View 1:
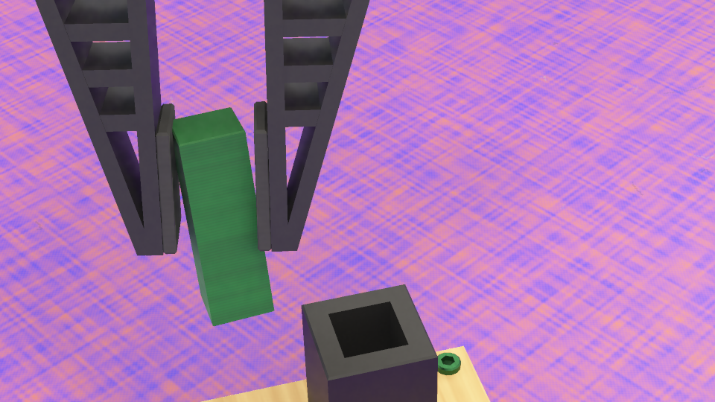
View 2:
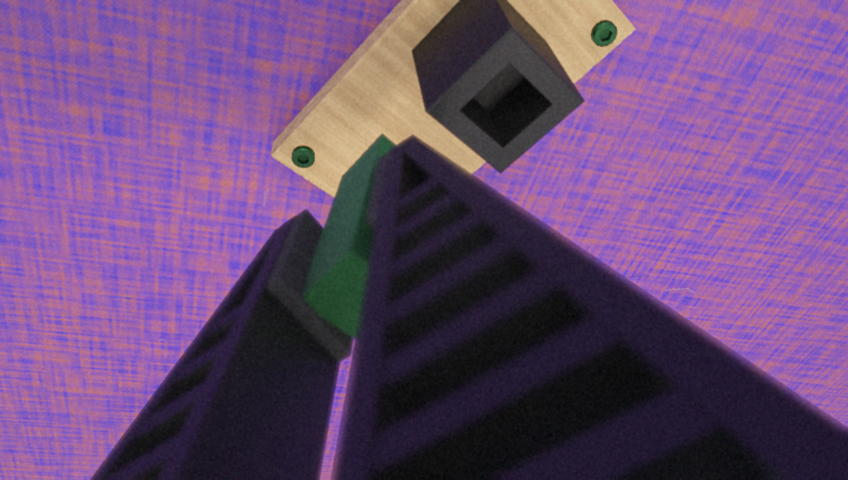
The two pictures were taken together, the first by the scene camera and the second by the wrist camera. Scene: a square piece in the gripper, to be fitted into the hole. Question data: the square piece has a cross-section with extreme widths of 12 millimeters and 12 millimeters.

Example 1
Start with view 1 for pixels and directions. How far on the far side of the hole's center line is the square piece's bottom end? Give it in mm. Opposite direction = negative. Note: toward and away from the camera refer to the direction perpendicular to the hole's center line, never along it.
5
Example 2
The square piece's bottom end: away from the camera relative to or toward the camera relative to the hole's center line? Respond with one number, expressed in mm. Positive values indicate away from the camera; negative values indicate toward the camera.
5
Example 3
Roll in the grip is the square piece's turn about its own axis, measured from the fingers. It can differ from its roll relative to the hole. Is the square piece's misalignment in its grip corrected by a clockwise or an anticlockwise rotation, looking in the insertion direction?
Clockwise
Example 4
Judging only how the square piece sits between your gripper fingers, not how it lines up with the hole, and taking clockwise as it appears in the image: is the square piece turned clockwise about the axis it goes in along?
No
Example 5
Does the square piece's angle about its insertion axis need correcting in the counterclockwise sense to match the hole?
No.
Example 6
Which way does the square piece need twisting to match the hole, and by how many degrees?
Clockwise, 2°
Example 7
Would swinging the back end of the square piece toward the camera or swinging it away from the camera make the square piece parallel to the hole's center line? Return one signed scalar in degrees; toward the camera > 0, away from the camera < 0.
11
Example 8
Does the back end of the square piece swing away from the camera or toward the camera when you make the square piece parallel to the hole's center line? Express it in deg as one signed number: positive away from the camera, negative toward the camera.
-11
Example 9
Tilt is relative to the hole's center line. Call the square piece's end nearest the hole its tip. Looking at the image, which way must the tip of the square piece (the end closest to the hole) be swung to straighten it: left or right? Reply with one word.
left
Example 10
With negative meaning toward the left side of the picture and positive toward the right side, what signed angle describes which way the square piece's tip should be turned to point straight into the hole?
-4°
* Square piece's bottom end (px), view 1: (237, 304)
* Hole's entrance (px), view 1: (367, 329)
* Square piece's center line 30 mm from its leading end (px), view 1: (212, 165)
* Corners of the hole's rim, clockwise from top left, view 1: (328, 313), (390, 301), (408, 344), (344, 358)
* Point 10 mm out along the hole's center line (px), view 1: (366, 290)
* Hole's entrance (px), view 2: (506, 107)
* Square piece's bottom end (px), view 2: (386, 174)
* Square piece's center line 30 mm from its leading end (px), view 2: (365, 267)
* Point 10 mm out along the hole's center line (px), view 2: (518, 134)
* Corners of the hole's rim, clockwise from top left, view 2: (458, 110), (509, 62), (553, 104), (503, 148)
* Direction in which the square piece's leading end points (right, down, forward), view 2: [0.06, -0.55, 0.83]
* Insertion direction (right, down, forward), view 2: [-0.11, -0.64, 0.76]
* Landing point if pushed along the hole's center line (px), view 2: (385, 161)
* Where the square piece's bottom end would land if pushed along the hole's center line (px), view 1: (239, 321)
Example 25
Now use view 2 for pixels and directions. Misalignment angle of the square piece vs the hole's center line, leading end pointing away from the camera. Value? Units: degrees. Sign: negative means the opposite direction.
9
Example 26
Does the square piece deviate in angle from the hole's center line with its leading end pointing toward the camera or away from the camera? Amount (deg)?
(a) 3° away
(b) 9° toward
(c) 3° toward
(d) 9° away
d
